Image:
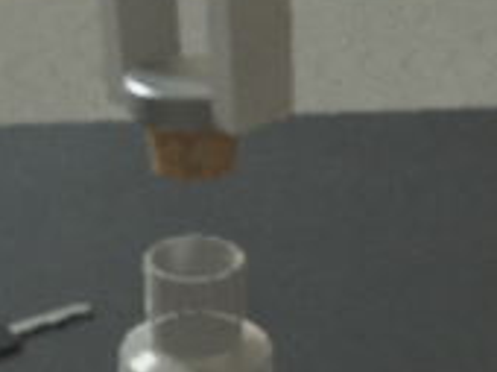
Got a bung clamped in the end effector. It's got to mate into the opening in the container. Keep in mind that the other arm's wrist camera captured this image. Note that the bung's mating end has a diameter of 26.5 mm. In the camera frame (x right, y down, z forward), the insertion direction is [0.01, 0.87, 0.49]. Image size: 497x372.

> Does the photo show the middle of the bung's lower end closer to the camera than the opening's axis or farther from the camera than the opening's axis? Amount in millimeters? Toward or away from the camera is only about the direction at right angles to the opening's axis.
0.0 mm

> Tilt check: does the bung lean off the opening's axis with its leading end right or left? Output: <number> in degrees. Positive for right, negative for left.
-0.4

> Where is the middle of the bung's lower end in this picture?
[193, 165]

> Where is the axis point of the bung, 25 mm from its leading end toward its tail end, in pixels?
[192, 79]

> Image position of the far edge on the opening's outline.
[194, 237]

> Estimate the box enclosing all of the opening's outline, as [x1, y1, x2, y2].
[149, 237, 239, 278]

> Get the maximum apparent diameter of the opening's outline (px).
90 px

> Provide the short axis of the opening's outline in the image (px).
41 px

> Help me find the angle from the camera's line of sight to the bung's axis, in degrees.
68.0 degrees

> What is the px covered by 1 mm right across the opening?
3.4

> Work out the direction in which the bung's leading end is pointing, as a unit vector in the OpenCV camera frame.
[0.00, 0.87, 0.49]

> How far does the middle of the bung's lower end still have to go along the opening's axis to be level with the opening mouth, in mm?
29.0 mm

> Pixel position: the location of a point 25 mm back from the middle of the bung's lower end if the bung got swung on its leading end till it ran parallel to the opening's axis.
[192, 79]

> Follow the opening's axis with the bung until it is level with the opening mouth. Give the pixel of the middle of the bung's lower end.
[194, 257]
